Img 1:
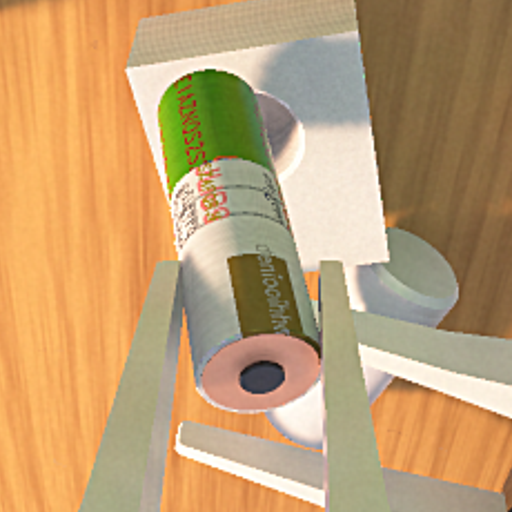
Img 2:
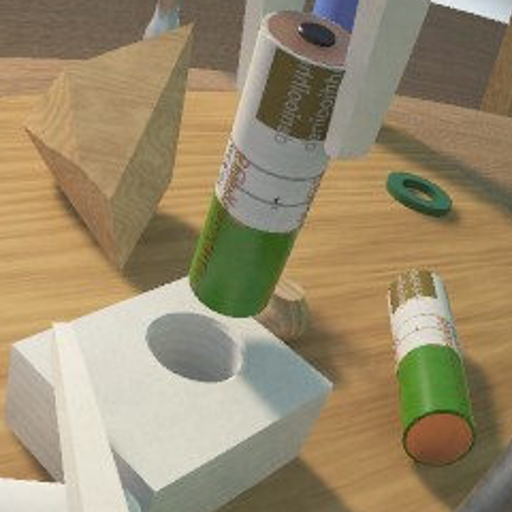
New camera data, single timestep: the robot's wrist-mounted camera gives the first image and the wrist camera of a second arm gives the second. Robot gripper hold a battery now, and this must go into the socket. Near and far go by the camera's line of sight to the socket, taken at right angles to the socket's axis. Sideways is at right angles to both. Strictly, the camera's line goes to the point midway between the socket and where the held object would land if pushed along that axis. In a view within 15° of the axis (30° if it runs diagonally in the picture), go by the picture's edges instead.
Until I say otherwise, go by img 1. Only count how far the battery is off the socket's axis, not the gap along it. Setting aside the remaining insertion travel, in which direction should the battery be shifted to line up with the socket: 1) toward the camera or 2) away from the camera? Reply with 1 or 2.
2
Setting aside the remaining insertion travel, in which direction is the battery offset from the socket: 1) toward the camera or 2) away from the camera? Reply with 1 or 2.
1
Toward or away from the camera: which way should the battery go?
Away from the camera
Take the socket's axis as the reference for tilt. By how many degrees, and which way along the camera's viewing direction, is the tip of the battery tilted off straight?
6° toward the camera
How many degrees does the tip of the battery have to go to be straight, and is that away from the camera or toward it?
6°, away from the camera
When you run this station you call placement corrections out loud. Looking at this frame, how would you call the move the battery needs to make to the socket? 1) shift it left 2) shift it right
2
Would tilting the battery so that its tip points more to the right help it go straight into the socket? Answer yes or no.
yes
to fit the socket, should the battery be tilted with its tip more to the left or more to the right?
right
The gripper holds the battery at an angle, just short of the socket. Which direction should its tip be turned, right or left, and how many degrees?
Right, 11 degrees
